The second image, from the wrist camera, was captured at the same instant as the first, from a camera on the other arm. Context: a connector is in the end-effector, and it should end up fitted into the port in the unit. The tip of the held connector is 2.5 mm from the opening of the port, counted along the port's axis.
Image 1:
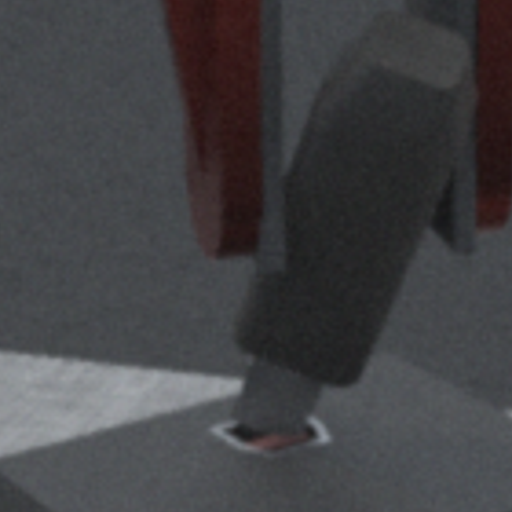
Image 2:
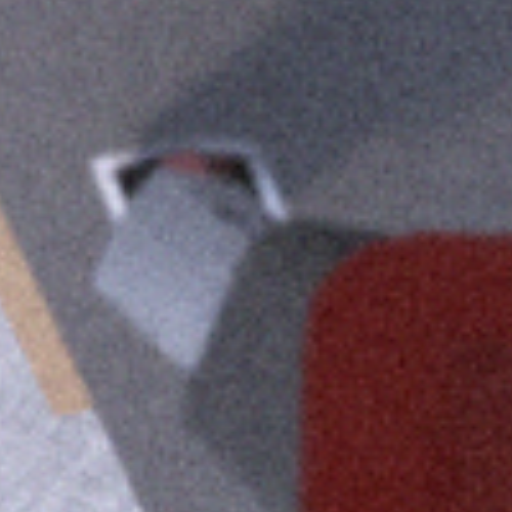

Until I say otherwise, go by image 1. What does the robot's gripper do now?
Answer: Tilt the connector's tail end 14° left and 31° away from the camera, pivoting on its leading end. Turn it 44° clockwise, as seen from its tail end. Move the connector 1 mm toward the camera. Then push it straight in.
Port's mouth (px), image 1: (275, 432)
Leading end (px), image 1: (273, 404)
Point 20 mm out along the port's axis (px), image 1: (271, 241)
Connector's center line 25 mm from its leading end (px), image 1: (337, 245)
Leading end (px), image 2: (170, 232)
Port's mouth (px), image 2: (196, 208)
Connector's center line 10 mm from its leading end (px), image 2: (269, 315)
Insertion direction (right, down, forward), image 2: [0.02, -0.66, 0.75]
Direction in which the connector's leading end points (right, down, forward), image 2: [-0.53, -0.48, 0.70]
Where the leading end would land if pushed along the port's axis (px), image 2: (171, 205)
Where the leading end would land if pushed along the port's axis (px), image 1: (273, 427)
